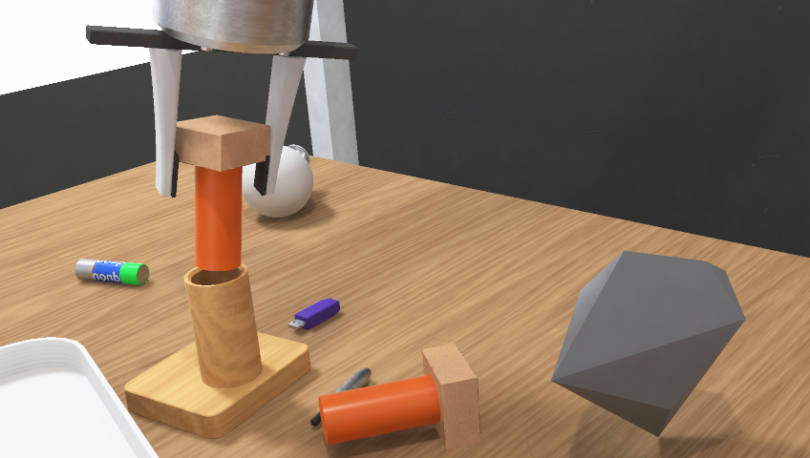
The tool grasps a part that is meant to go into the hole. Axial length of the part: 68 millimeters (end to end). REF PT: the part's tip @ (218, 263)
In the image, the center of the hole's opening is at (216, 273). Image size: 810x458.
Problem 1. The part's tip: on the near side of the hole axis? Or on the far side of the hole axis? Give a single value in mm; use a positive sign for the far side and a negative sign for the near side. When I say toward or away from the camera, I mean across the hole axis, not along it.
-0.8

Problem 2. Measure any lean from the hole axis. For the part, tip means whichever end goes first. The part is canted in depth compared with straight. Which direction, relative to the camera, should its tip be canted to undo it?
Away from the camera

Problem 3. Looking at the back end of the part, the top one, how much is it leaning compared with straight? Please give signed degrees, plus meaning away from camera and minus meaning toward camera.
+1.9°

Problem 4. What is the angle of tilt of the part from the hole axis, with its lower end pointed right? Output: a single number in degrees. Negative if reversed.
-8.7
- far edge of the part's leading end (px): (216, 255)
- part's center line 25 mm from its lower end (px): (218, 213)
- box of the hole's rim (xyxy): [190, 263, 241, 283]
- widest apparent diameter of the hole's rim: 51 px
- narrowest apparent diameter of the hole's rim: 19 px
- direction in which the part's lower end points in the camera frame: [-0.06, 0.95, 0.29]
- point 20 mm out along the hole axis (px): (209, 235)
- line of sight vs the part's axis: 70.4°
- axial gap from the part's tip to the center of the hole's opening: 5.3 mm
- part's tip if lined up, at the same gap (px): (214, 263)
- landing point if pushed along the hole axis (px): (219, 273)
